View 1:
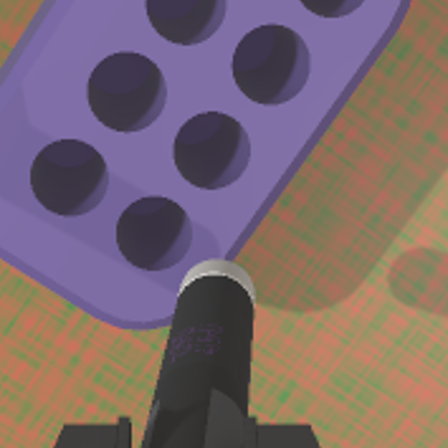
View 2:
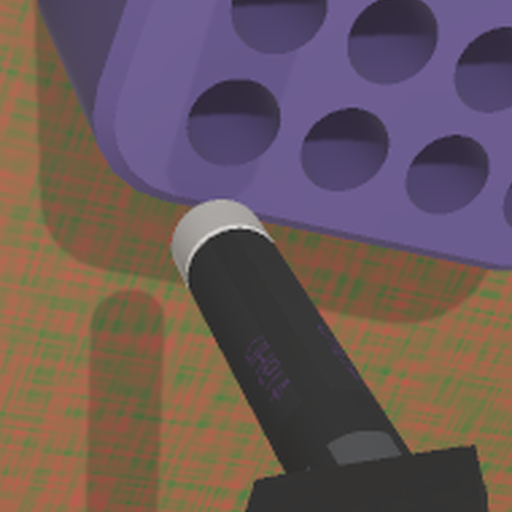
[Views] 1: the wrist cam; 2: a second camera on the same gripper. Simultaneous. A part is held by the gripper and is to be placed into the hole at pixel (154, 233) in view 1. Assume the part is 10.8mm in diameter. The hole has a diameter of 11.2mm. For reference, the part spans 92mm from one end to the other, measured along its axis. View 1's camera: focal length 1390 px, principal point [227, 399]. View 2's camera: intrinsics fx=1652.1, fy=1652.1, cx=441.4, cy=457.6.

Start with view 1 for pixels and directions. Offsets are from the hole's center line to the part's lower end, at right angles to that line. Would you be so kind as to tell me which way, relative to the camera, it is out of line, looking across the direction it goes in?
Away from the camera

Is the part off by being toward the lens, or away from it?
Away from the lens, 8.9 mm.

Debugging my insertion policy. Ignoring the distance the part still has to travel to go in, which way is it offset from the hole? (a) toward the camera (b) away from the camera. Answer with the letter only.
b

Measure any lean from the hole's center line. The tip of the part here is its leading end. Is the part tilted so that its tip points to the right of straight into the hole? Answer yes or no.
yes

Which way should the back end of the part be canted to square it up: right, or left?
It should be canted right.

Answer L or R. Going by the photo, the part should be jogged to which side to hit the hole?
L

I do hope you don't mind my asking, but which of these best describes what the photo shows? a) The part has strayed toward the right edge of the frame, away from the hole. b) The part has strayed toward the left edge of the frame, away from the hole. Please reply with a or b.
a

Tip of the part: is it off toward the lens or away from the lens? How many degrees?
Away from the lens, 3°

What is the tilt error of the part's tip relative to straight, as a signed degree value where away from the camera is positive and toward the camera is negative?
+3°
